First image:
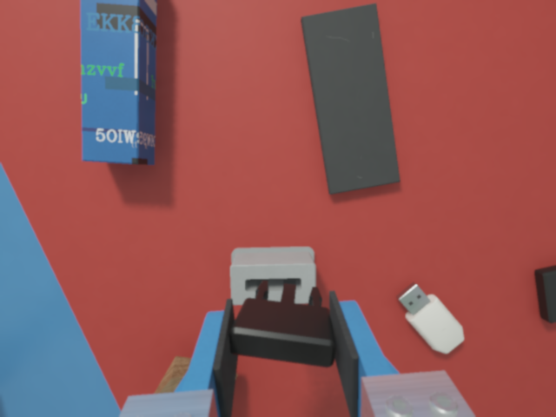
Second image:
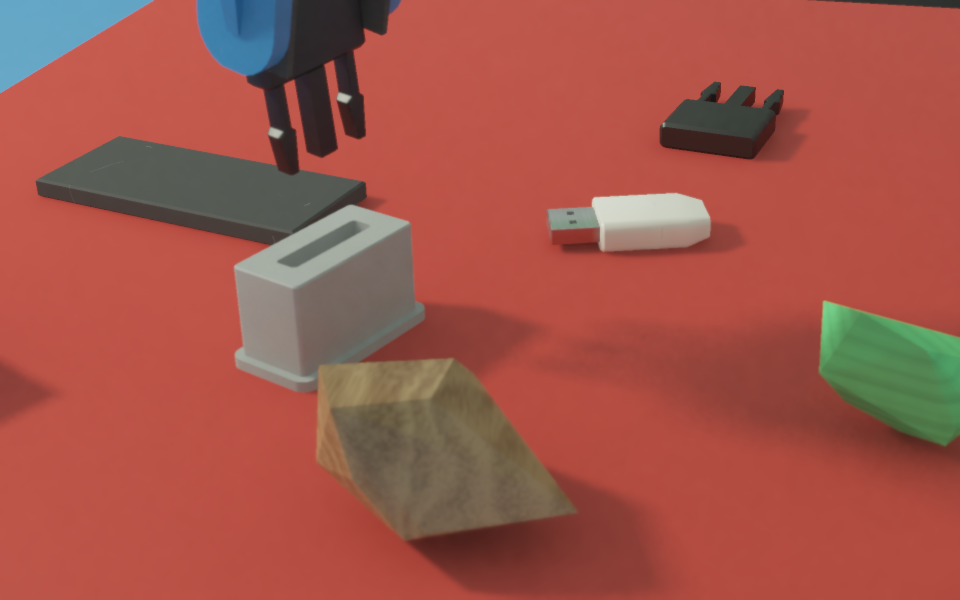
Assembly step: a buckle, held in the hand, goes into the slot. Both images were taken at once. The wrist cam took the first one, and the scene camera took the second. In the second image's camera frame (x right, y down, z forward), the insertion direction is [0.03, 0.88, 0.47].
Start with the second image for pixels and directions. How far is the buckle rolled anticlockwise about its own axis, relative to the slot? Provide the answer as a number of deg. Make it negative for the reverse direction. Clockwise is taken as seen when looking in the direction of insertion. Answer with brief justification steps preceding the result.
Across its tip, its midline runs from (284, 173) to (359, 132)
Matched to the slot, that would run from (288, 174) to (355, 131)
So it's rolled about 6° clockwise
Answer: -6
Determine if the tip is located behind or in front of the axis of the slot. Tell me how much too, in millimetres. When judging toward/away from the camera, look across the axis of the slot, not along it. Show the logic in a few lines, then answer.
The second image: tip at (322, 152), slot at (324, 243)
The first image: tip at (289, 289), slot at (273, 284)
Let g be the gap along the axis, d the offset away from the second image's camera, and s the offset to the right in the second image
s ≈ 1.2 mm
In the second image it looks 19.4 mm out along the axis: 0.9 g + 0.43 d = 19.4
In the first image it looks 1.9 mm out along the axis: 0.34 g - 0.65 d + 0.67 s = 1.9
Solving: g = 17.9 mm, d = 7.7 mm
Answer: 7.7 mm behind
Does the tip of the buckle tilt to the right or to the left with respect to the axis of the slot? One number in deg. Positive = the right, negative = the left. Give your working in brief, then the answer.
Tip at (322, 152)
30 mm back along its center line: (300, 21)
If it were straight, that would be at (311, 16)
The difference has a component of 11.0 px to the left
At about 4.93 px/mm, that's 11.0 / 4.93 = 2.2 mm
Its rear end leans asin(2.2 / 30) = 4° that way, so its tip points to the right
Answer: 4
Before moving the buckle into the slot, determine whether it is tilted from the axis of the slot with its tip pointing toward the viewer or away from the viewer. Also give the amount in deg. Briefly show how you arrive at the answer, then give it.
If it were straight, the buckle would be seen about 68° from end-on
It's seen about 64° from end-on
Its rear end leans 68 - 64 = 4° toward the viewer, so its tip points away from the viewer
Answer: 4° away
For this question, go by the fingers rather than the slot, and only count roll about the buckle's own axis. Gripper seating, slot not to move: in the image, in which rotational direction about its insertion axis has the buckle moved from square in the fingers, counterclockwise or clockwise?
Clockwise
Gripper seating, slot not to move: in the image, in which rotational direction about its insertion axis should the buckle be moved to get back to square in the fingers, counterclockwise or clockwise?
Counterclockwise
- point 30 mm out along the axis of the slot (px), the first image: (273, 314)
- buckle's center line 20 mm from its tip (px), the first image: (286, 311)
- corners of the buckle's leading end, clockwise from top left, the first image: (262, 280), (318, 287), (317, 298), (261, 291)
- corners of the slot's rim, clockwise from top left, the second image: (274, 261), (353, 219), (372, 225), (294, 268)
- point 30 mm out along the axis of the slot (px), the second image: (313, 111)
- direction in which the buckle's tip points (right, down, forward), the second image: [0.09, 0.84, 0.54]
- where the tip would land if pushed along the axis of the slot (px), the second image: (329, 228)
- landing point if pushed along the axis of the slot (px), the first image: (287, 274)
